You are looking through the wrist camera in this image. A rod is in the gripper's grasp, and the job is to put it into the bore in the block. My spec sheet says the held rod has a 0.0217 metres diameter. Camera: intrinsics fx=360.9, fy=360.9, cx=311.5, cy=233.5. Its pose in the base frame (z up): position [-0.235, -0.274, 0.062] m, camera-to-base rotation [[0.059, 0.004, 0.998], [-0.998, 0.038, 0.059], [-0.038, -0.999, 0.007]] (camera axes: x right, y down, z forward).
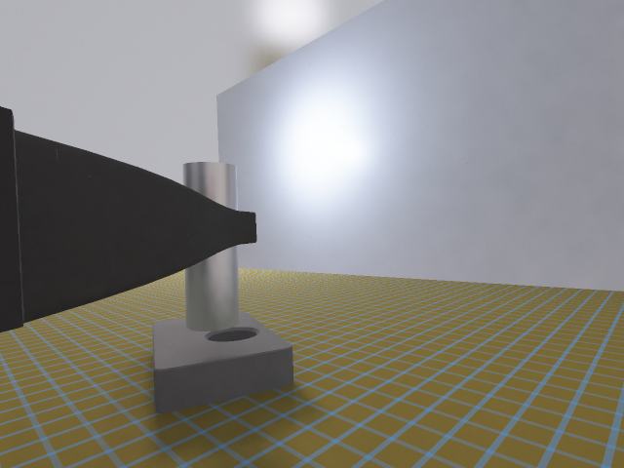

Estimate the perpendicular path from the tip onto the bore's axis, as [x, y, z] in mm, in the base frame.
[25.0, -1.0, 0.0]

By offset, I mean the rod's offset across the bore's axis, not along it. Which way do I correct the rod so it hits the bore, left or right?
right

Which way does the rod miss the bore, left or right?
left

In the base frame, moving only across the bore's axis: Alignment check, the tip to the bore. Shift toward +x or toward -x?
+x

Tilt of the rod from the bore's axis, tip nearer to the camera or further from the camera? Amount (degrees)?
3.2 degrees further

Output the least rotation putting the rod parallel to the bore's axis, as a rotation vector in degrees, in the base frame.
[-2, 3, 0]

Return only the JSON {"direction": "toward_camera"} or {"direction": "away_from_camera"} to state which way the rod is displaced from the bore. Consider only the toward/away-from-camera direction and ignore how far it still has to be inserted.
{"direction": "toward_camera"}

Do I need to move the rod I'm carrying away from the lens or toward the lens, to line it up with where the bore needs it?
I need to move it away from the lens.

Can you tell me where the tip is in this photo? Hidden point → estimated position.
(213, 323)

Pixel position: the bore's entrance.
(232, 333)

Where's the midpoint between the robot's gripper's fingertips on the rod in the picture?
(223, 228)

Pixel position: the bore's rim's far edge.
(231, 328)

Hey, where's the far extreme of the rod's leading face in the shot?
(213, 316)

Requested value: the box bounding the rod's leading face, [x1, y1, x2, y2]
[186, 316, 238, 331]

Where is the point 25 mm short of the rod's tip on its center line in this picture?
(212, 264)

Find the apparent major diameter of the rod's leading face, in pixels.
53

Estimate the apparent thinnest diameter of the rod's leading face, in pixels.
14

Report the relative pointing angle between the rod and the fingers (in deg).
88.8

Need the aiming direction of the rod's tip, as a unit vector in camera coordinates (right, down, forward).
[0.01, 1.00, 0.04]

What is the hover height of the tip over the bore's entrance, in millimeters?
11.1

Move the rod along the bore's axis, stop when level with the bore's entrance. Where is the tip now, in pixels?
(213, 349)

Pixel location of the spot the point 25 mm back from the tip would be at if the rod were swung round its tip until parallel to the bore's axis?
(210, 264)
